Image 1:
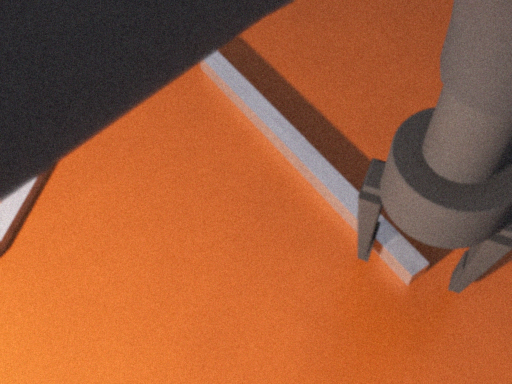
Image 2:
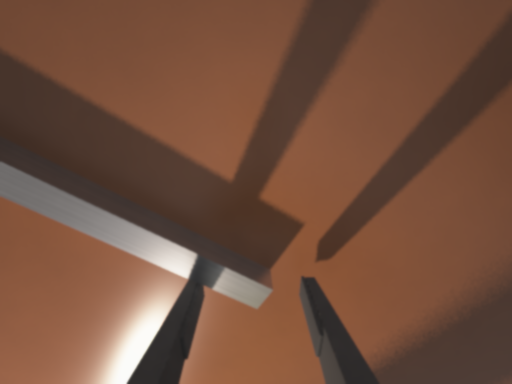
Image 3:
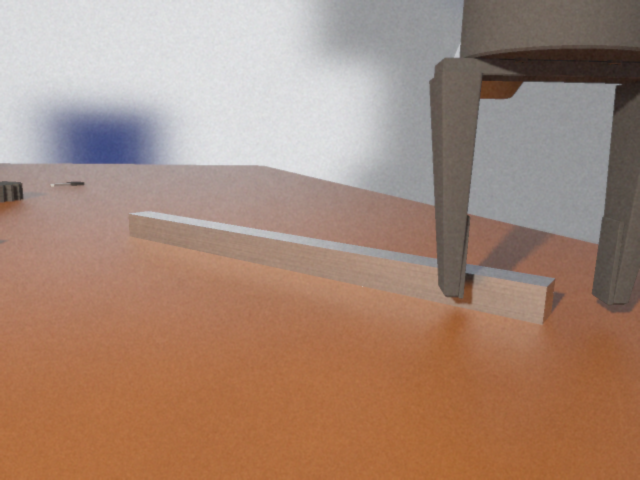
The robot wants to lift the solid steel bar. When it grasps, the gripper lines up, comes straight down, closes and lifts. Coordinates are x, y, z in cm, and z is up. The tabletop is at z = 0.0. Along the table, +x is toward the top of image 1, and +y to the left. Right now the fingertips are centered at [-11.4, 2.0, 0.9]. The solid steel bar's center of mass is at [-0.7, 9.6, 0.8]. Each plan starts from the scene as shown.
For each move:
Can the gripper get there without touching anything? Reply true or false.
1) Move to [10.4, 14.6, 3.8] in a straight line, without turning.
false
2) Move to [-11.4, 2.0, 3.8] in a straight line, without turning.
true
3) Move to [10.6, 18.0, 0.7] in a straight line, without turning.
false
